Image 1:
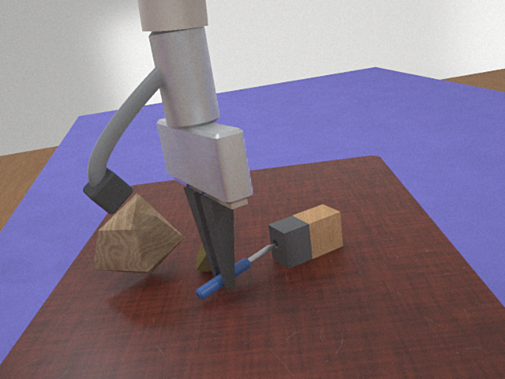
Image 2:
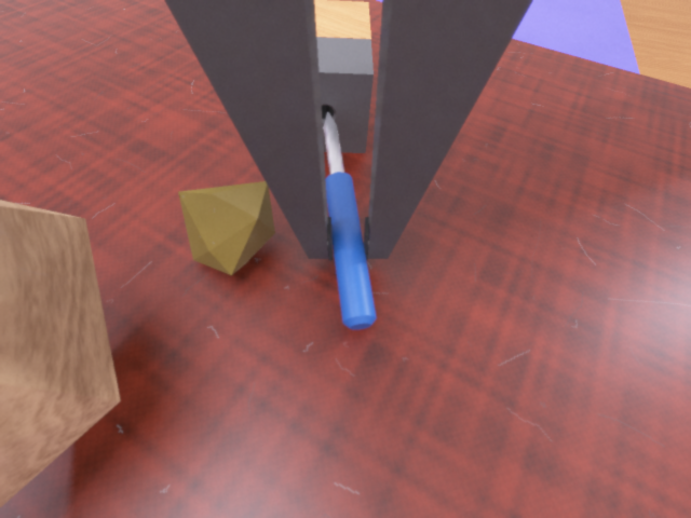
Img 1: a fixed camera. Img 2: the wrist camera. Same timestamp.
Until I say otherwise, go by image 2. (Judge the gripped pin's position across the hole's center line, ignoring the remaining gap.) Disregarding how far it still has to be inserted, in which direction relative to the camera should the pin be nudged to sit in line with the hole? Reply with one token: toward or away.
away
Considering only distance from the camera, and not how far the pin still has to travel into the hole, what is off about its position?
It is too close to the camera
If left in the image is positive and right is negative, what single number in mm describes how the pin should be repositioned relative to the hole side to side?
+1 mm
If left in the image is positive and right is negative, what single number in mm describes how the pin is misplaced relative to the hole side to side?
-1 mm
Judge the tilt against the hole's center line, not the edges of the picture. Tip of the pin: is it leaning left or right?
Left.
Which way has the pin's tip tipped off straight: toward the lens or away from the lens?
Toward the lens, by 7°.
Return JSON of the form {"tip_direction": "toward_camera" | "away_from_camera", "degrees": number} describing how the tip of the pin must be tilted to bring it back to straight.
{"tip_direction": "away_from_camera", "degrees": 7}
